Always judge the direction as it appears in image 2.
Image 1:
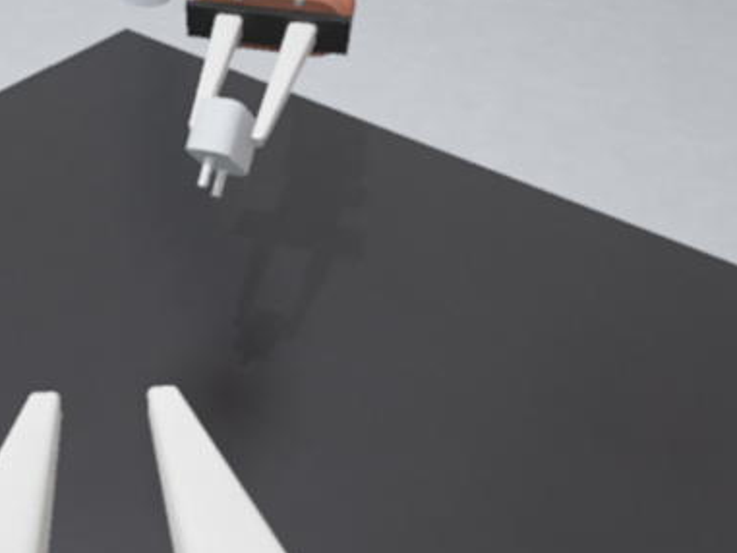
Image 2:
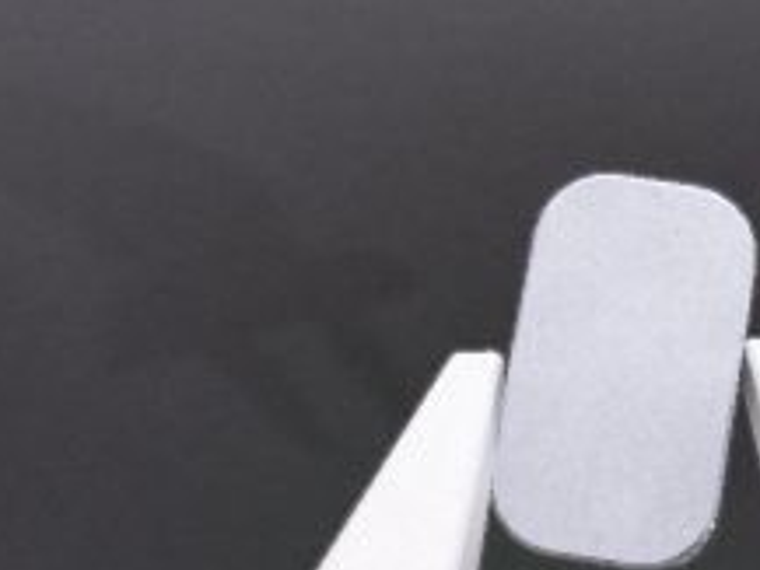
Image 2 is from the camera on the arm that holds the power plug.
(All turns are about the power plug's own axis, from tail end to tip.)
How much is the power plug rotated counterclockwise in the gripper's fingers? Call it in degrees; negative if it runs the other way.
-12.3
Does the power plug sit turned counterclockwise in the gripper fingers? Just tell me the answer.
No
